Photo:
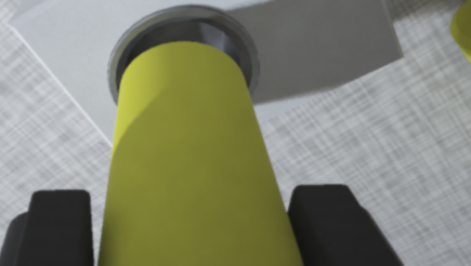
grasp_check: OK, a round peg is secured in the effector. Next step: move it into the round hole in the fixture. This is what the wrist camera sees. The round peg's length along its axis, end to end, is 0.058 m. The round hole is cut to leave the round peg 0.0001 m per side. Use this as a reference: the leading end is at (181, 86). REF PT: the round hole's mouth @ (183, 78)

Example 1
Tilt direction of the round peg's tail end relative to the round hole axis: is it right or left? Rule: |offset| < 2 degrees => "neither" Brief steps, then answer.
Leading end at (181, 86)
30 mm back along its center line: (193, 225)
If it were straight, that would be at (211, 213)
The difference has a component of 21.2 px left
At about 7.06 px/mm, that's 21.2 / 7.06 = 3.0 mm
Its tail end leans asin(3.0 / 30) = 6° that way, so its leading end points right
Answer: Left
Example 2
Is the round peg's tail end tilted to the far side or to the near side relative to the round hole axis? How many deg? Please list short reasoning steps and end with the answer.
If it were straight, the round peg would be seen about 36° from end-on
It's seen about 41° from end-on
Its tail end leans 41 - 36 = 5° to the far side, so its leading end points to the near side
Answer: Far side, 5 degrees
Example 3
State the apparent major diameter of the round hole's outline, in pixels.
119 px
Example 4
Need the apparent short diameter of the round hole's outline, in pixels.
98 px
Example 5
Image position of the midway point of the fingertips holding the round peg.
(186, 242)
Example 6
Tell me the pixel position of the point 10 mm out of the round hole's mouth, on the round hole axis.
(191, 107)
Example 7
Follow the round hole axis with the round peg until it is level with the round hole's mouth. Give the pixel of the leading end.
(179, 78)
